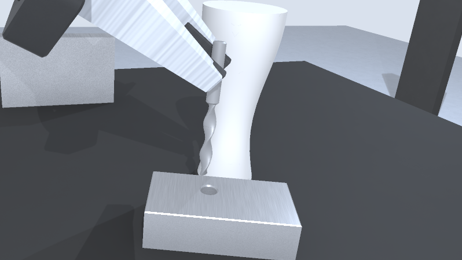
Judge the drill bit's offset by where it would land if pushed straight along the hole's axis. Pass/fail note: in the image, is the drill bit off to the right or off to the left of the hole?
Off to the left
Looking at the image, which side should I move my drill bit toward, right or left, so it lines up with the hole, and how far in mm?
Right, 5 mm
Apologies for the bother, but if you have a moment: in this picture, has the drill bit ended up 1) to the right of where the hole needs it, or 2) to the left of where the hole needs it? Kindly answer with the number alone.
2
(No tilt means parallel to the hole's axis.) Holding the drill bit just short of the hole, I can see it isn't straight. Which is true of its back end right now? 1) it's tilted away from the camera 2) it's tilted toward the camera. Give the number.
1
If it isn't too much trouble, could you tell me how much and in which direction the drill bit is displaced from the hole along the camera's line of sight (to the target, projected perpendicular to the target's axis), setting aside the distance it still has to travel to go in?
7 mm away from the camera
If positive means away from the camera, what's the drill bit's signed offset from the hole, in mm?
+7 mm
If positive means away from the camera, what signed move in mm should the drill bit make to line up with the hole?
-7 mm
